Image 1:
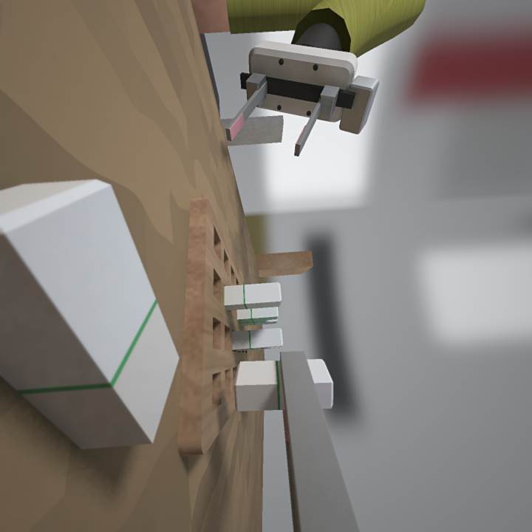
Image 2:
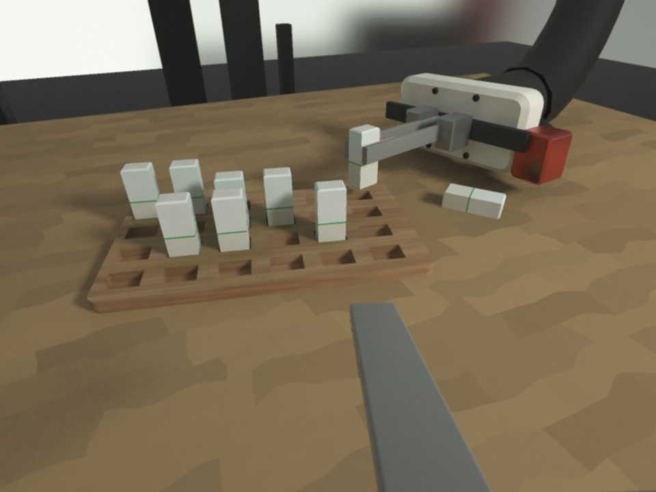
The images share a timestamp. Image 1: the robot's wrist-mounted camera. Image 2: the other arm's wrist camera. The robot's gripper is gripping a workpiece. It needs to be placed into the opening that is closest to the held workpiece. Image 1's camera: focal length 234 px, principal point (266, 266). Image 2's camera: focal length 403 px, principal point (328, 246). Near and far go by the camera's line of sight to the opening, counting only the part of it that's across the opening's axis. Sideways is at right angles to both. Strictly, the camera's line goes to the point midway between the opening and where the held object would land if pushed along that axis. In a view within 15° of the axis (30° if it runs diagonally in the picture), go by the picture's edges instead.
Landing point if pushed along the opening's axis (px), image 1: (215, 386)
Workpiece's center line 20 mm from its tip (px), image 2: (363, 155)
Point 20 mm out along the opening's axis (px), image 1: (265, 386)
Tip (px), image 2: (362, 185)
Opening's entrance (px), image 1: (217, 389)
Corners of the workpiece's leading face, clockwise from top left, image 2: (350, 185), (365, 180), (374, 184), (360, 189)

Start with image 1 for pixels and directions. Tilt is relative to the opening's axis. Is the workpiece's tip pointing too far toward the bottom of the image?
No

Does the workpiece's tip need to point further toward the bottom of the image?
Yes
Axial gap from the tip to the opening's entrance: 8.4 mm
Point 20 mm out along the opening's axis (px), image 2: (359, 167)
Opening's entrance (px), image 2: (358, 195)

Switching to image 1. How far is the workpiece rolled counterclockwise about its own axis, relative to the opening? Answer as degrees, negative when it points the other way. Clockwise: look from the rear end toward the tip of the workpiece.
30.8

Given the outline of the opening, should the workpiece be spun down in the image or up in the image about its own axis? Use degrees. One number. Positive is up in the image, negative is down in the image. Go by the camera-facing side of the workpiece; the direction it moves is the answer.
30.8
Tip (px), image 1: (236, 384)
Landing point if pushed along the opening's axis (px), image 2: (362, 196)
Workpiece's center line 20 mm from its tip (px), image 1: (286, 383)

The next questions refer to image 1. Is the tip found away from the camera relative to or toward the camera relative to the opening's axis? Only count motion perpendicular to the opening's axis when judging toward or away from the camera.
Toward

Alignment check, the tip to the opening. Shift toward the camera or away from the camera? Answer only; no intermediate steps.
Away

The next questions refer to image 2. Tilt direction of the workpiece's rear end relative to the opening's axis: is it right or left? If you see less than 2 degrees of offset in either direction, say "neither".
neither
